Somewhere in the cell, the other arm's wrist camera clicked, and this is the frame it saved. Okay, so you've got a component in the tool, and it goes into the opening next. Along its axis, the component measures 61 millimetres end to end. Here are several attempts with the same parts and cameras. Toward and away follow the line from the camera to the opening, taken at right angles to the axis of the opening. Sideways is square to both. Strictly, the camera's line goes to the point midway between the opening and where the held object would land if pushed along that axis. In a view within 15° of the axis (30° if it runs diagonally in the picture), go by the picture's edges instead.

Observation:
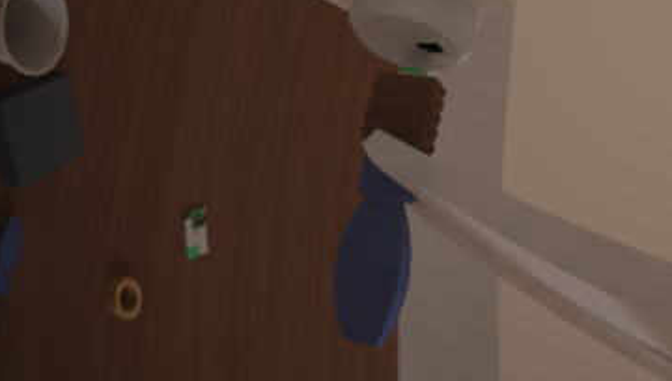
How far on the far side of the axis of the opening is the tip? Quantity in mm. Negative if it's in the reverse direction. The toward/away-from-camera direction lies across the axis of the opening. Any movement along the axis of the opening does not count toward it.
2.4
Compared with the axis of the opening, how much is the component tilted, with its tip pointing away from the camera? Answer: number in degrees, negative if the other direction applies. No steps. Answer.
0
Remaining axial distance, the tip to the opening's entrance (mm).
0.4 mm

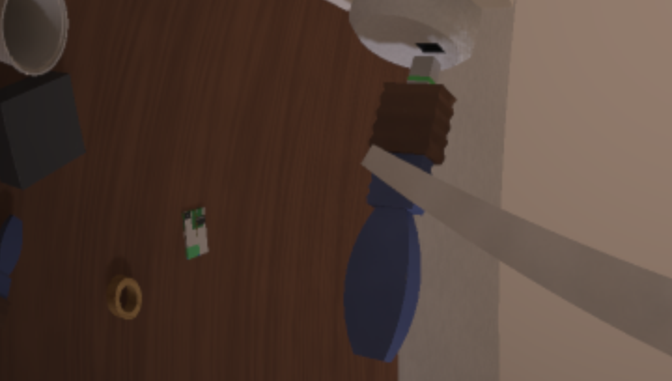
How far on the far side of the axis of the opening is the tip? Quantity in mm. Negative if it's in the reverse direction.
0.0
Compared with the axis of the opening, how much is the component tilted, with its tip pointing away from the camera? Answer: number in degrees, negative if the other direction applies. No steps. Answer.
0
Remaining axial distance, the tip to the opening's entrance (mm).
2.8 mm

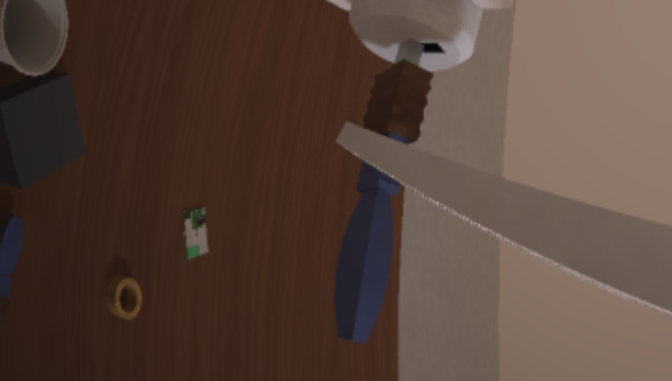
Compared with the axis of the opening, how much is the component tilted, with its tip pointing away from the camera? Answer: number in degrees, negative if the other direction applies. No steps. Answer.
0
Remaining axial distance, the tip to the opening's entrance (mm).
0.4 mm

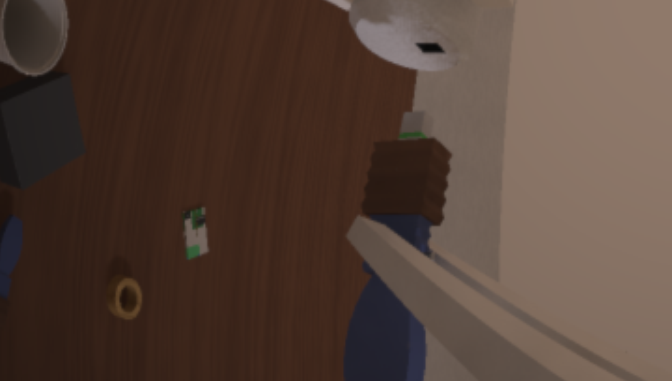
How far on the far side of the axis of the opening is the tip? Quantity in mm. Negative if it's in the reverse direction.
-3.4
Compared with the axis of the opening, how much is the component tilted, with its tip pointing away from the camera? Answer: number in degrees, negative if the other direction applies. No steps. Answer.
7
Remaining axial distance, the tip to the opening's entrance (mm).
16.3 mm

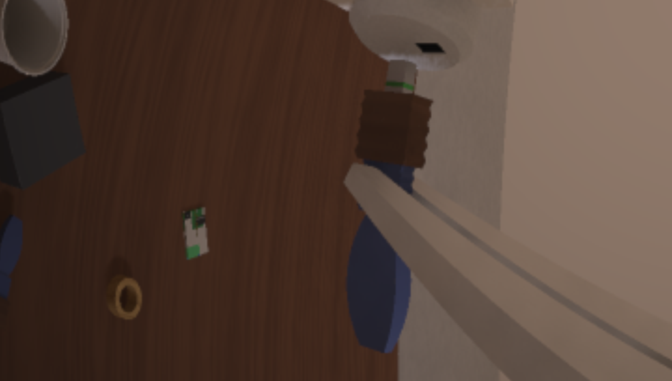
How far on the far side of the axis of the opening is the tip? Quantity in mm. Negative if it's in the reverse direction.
3.8
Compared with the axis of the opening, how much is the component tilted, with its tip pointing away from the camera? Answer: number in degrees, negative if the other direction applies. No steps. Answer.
-14
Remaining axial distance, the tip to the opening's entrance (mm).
3.1 mm

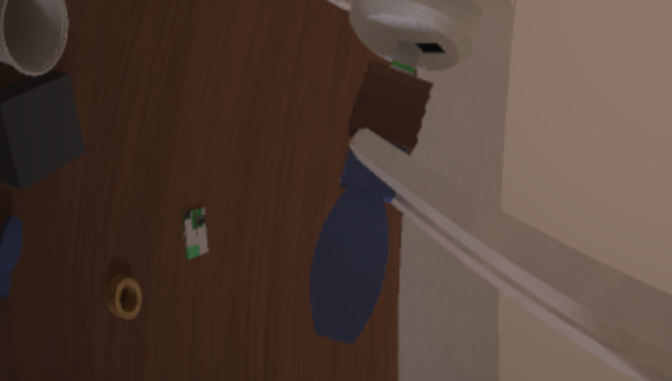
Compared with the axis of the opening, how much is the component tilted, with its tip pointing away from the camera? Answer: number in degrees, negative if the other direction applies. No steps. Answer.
0
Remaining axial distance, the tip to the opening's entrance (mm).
1.0 mm

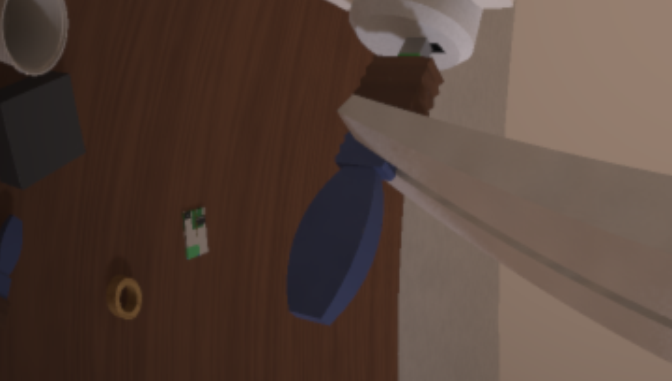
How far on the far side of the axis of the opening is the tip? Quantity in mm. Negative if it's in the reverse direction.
-2.1
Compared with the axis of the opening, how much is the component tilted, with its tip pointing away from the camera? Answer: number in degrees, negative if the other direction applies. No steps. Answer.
13
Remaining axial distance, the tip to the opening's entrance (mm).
0.6 mm

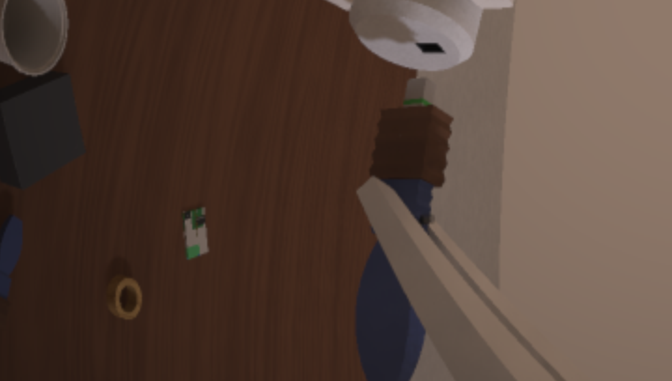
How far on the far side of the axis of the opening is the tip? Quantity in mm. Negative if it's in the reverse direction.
0.2
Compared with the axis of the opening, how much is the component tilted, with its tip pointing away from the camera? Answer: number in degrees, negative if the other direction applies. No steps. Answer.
0
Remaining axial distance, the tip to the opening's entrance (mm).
7.7 mm
